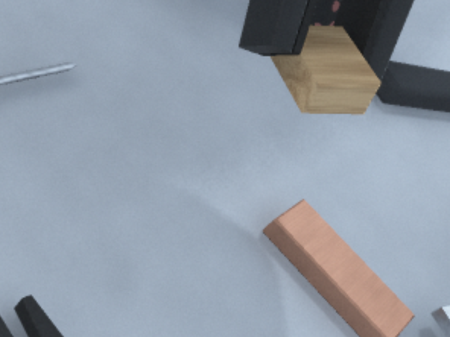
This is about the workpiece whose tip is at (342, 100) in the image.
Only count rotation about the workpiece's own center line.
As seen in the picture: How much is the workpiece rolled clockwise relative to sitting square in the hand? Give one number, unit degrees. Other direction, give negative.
-18

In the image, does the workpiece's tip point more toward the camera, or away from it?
Toward

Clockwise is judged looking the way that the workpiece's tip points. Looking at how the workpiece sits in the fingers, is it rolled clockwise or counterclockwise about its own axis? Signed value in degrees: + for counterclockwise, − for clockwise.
-18

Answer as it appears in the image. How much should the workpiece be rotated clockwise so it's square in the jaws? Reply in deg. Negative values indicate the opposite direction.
18

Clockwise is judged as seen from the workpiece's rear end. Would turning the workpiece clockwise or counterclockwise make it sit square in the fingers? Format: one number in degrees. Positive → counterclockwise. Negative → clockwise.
18
